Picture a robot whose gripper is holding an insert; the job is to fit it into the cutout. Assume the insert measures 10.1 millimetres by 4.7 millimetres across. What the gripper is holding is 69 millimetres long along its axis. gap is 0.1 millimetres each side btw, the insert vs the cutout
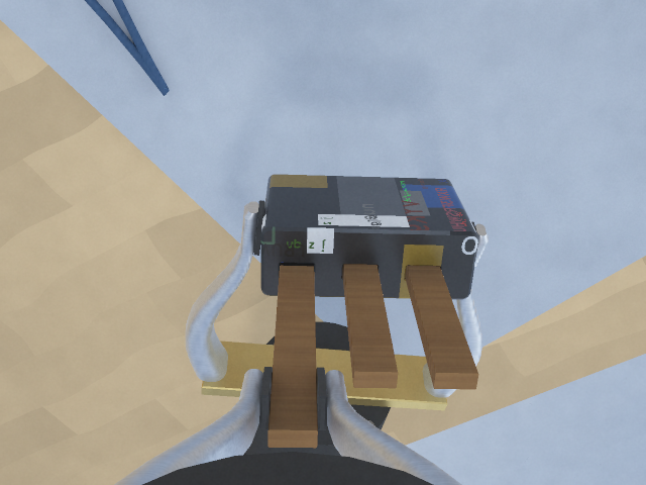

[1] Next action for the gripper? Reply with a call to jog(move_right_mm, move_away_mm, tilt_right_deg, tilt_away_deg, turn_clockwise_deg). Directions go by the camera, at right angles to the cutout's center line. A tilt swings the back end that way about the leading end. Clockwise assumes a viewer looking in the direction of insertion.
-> jog(0.0, 0.0, 0, 0, 0)

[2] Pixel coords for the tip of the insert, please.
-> x=296, y=272

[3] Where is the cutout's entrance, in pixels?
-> x=296, y=270

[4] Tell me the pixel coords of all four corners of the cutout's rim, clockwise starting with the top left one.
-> x=279, y=263, x=314, y=263, x=313, y=278, x=279, y=277

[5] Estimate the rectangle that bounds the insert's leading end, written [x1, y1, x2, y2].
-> [279, 265, 314, 279]

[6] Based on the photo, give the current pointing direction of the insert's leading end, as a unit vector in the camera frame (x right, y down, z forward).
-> [-0.03, -0.45, 0.89]

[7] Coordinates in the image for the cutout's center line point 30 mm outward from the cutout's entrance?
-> x=295, y=327

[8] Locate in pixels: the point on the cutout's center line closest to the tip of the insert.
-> x=296, y=272

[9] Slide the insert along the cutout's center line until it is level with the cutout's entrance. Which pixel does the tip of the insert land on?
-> x=296, y=270
